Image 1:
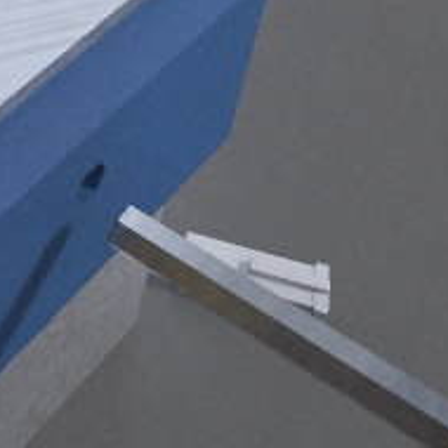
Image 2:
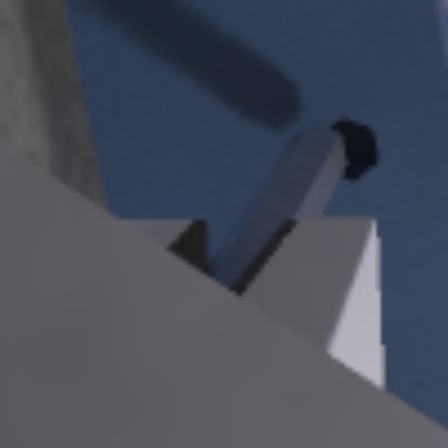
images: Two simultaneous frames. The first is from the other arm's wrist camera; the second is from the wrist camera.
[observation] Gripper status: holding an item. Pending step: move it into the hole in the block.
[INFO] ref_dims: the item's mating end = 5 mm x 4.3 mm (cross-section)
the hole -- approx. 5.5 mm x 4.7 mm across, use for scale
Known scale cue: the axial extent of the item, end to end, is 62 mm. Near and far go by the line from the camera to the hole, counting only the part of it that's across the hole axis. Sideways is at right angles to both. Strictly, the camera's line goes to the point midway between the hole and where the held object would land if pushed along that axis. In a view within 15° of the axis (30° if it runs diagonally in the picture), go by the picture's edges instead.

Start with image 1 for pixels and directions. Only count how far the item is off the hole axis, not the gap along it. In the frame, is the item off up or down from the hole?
down

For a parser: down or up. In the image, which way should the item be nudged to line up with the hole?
up

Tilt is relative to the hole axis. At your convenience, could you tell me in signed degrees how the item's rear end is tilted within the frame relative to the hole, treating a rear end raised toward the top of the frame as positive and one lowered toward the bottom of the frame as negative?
+3.1°

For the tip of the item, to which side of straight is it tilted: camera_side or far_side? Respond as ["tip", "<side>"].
["tip", "camera_side"]
